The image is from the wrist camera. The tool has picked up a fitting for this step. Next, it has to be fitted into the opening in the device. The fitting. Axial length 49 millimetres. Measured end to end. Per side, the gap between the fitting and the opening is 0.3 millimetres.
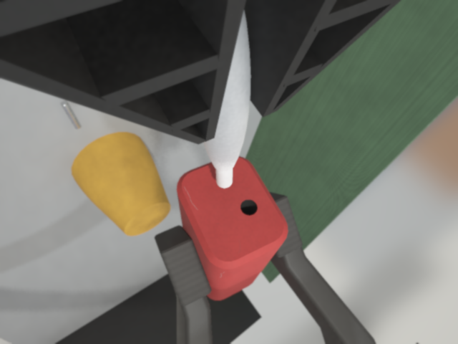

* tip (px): (224, 181)
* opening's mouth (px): (248, 207)
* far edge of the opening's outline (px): (250, 199)
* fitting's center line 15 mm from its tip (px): (223, 148)
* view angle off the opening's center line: 24.4 degrees
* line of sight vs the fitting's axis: 27.7 degrees
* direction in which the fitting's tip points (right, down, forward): [0.00, 0.48, 0.88]

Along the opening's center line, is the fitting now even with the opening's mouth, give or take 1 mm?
no
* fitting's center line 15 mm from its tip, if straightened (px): (228, 148)
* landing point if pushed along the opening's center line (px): (223, 190)

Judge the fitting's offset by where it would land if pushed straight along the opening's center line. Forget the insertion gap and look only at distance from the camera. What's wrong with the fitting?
Too far from the camera.

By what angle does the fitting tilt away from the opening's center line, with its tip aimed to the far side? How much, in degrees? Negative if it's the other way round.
1.0

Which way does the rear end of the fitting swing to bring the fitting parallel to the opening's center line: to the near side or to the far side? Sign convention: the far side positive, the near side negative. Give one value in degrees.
1.0

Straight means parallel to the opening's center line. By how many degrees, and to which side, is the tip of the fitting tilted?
4.0° to the right
